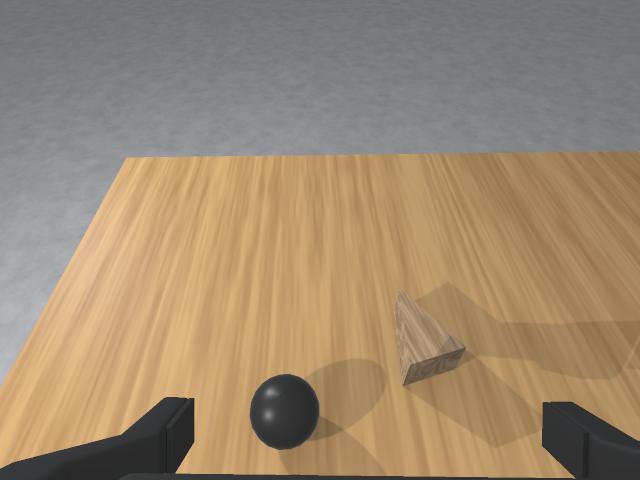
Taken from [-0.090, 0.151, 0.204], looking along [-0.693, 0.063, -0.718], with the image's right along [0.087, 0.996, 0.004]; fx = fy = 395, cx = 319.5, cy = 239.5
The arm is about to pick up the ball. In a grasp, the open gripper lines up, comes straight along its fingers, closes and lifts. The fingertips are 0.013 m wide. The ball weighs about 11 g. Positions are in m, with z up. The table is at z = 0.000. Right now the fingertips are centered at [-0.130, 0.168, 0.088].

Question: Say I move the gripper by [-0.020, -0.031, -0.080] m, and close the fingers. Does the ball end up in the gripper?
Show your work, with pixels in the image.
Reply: Open fingertips: [170, 445] and [384, 448]
Their height above the table: 0.008 m
Way in: clear.
The fingers overlap it by 0.010 m from their tips.
They meet a corner or a slope.
That's too steep for friction to hold.
Answer: No.
